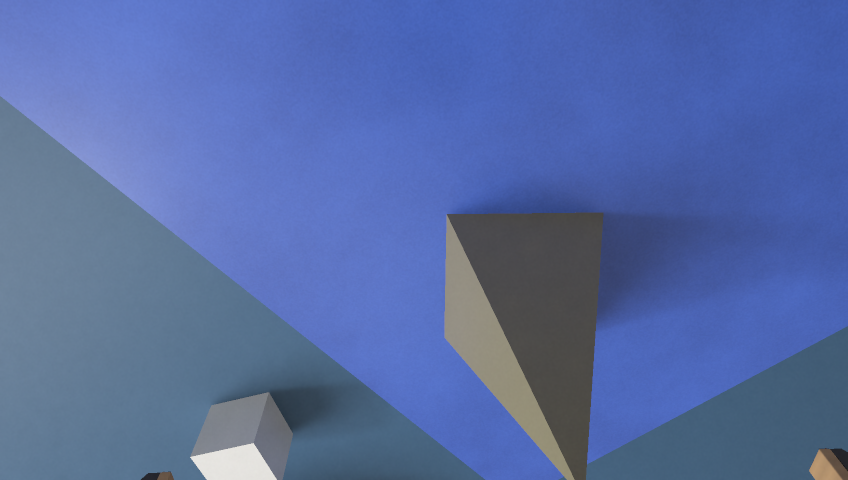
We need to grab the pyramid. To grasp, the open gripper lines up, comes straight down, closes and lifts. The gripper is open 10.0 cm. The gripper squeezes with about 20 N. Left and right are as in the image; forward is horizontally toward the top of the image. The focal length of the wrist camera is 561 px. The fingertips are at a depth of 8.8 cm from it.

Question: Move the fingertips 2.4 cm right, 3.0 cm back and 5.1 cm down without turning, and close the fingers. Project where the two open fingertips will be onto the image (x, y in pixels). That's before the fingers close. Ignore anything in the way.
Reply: (362, 384) and (742, 371)

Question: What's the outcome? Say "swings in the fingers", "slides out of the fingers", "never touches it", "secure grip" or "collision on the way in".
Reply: secure grip

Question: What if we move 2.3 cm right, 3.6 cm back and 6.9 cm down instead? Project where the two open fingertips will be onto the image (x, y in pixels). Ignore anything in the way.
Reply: (364, 355) and (701, 343)

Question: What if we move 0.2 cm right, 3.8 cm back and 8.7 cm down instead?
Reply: (305, 325) and (613, 315)

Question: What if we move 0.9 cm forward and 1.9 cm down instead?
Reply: (203, 356) and (764, 336)
